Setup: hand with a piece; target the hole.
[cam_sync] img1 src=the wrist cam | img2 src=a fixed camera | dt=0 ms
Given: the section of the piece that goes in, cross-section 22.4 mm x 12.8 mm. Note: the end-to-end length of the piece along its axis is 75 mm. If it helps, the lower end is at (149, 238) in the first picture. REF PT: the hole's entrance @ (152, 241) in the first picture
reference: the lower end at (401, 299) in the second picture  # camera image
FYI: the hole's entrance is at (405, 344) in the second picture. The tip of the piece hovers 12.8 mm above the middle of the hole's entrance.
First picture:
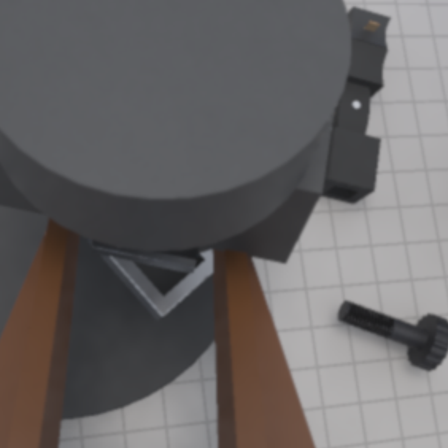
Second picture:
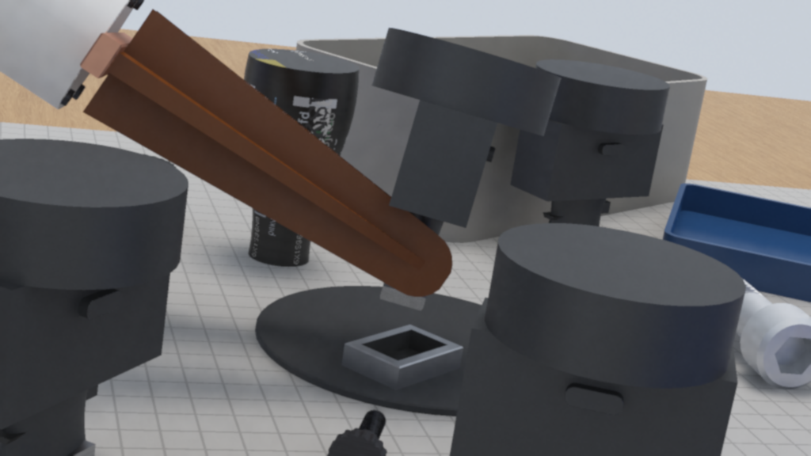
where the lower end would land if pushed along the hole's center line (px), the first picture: (140, 250)
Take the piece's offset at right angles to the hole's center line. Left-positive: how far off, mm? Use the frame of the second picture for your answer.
3 mm
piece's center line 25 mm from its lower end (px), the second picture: (425, 218)
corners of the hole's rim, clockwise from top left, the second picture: (361, 344), (411, 329), (447, 344), (398, 360)
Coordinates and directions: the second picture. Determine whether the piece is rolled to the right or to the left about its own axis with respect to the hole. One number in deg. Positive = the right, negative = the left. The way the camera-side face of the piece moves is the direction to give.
35
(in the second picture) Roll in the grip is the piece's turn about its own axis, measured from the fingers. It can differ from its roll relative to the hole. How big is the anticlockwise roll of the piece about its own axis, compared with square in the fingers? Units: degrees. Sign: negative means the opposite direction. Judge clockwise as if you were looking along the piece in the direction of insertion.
-10
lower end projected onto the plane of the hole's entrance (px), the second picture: (395, 340)
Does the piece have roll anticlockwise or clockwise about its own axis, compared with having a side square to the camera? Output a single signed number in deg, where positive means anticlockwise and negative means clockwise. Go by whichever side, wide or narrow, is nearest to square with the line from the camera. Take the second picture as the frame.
1
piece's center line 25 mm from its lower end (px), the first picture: (151, 188)
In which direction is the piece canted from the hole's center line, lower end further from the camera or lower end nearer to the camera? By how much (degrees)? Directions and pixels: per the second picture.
11° nearer
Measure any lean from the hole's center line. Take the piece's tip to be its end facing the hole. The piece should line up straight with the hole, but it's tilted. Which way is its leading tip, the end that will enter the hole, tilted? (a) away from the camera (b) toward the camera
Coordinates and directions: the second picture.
b
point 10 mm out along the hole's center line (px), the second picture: (410, 312)
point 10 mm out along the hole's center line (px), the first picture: (160, 231)
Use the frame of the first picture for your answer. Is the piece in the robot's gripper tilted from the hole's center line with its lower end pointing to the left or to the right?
right
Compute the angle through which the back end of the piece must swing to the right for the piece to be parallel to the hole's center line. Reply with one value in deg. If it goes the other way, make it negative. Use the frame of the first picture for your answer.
9
